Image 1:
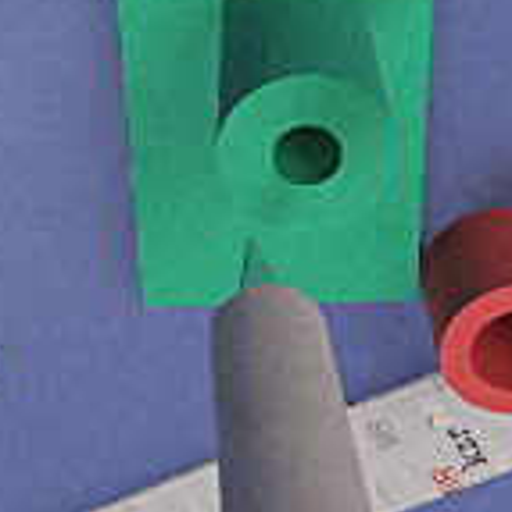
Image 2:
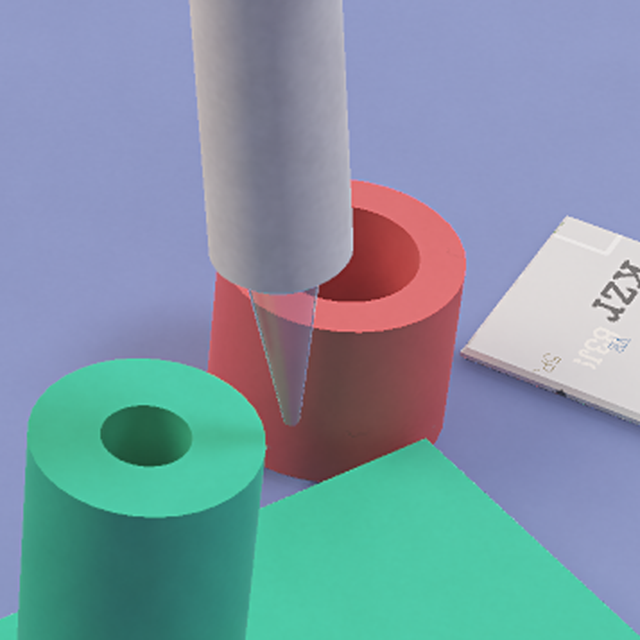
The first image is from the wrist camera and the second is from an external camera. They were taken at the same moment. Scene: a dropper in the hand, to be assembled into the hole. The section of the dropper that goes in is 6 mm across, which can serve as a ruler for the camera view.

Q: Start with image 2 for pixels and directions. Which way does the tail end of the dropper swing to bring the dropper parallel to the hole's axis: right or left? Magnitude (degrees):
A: Right, 7 degrees

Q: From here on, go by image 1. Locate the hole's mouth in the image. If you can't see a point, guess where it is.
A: [307, 155]

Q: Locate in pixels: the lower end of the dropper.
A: [252, 243]

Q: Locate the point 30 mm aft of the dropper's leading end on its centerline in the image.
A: [282, 429]

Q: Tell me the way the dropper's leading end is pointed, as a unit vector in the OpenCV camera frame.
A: [-0.09, -0.36, 0.93]

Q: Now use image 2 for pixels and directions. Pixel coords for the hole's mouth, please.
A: [146, 435]

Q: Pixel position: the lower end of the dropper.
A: [291, 420]

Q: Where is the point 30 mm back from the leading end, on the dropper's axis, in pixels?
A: [271, 102]

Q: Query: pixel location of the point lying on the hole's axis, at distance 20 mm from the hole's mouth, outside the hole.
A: [162, 229]

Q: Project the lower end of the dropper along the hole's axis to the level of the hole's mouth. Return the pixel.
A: [289, 437]

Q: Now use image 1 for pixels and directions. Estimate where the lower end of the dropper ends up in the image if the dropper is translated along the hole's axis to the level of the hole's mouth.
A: [252, 233]
